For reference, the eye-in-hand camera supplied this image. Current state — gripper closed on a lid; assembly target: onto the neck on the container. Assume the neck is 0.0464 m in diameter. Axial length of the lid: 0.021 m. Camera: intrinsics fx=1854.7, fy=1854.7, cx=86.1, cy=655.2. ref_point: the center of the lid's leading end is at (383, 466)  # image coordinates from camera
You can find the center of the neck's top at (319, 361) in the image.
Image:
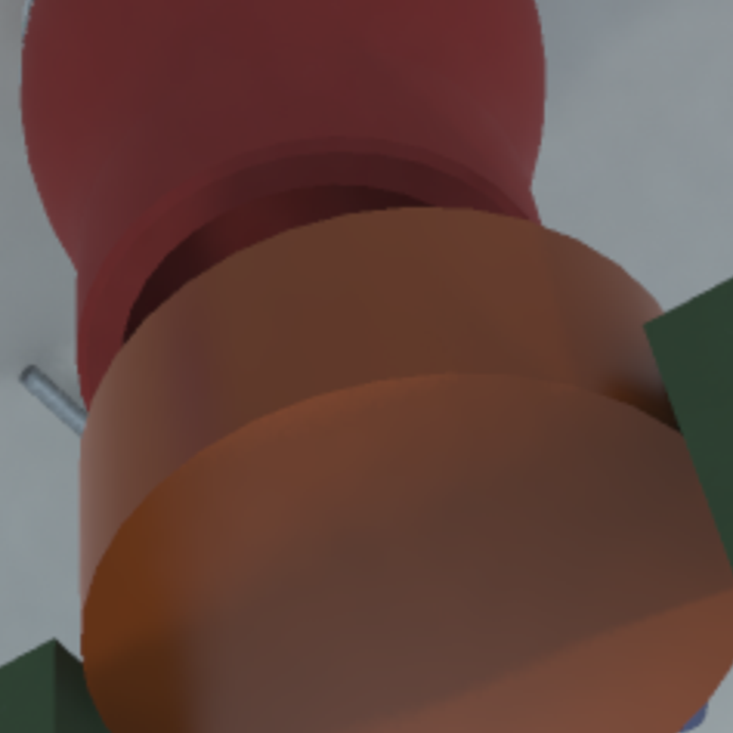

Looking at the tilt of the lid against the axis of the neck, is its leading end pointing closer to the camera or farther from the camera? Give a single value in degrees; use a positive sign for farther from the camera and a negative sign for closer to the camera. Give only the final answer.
-2
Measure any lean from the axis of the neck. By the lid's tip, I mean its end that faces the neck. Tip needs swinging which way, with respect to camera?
Away from the camera.
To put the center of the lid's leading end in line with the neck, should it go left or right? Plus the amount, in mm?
left, 4 mm
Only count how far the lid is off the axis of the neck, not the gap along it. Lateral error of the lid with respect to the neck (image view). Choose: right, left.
Right
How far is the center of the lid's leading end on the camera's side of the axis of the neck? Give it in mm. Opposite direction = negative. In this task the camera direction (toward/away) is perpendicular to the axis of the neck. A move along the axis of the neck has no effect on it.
2
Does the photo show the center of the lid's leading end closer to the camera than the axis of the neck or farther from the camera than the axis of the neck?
closer
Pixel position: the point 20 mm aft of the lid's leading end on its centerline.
(413, 632)
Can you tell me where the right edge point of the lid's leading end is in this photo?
(695, 411)
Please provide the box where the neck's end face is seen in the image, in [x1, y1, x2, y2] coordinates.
[87, 153, 555, 535]
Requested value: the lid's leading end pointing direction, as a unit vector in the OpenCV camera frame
[-0.01, -0.73, 0.68]
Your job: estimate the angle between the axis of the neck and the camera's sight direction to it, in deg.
37°
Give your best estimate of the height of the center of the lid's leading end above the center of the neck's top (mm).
19 mm
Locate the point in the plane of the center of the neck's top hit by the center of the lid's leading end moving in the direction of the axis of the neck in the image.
(360, 338)
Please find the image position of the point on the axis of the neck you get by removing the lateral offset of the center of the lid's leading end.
(338, 489)
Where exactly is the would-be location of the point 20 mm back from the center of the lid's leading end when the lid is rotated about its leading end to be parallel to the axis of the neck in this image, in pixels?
(411, 626)
